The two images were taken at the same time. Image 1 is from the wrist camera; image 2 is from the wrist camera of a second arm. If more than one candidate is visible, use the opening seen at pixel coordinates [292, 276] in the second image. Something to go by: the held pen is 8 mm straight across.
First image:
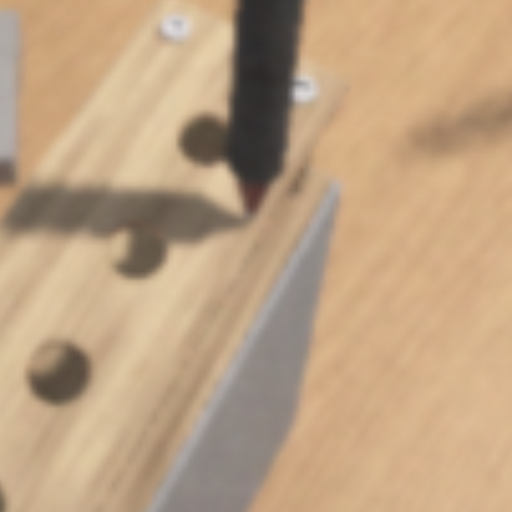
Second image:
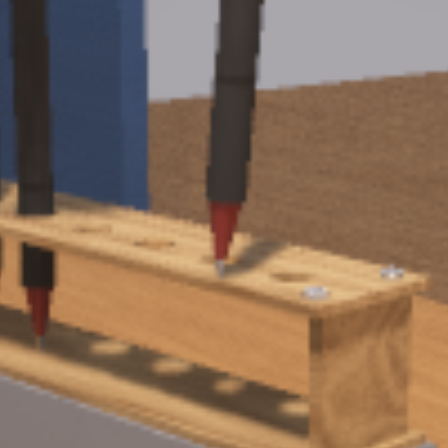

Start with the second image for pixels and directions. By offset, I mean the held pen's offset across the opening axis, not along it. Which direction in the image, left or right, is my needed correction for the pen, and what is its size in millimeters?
Right, 14.2 mm

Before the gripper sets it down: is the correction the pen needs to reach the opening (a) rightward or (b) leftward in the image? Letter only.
a

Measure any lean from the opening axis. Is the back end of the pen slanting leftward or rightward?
It slants rightward.

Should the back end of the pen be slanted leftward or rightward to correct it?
It should be slanted leftward.

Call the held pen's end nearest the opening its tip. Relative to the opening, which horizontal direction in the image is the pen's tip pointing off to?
Left

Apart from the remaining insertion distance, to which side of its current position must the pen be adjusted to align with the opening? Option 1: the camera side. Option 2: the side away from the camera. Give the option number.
2

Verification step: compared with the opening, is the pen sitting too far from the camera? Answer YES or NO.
NO

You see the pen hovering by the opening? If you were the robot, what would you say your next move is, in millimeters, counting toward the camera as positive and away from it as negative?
-2.4 mm

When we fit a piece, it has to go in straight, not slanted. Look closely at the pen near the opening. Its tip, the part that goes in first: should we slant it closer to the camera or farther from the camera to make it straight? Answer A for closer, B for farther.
A

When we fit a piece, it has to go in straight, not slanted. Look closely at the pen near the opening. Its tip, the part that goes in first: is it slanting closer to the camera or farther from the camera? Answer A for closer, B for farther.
B
